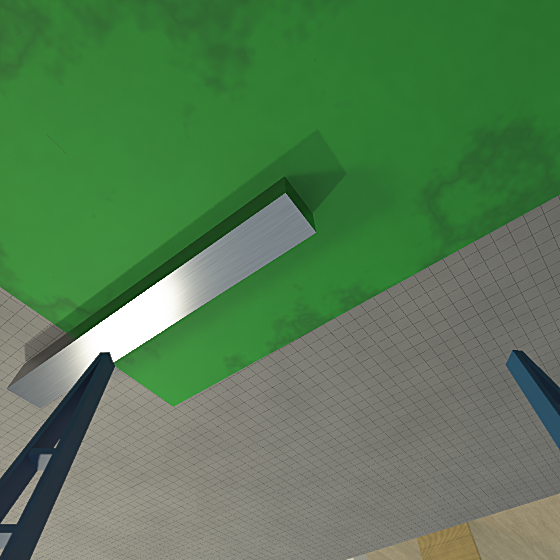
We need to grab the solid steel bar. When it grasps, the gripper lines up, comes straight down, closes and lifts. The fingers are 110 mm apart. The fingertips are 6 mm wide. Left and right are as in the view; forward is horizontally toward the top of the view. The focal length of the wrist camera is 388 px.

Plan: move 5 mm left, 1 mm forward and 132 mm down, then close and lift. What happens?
It slips out as the fingers close.

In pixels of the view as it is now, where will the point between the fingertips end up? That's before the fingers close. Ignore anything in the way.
(284, 182)

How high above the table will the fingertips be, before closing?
8 mm

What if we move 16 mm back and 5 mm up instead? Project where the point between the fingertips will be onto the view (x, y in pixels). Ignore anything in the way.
(310, 410)

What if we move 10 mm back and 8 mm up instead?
(312, 403)

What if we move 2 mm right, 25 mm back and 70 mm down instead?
(302, 284)

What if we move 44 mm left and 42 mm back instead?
(175, 447)

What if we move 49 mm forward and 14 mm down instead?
(317, 167)

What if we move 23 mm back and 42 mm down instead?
(300, 321)

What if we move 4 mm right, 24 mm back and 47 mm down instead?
(309, 313)
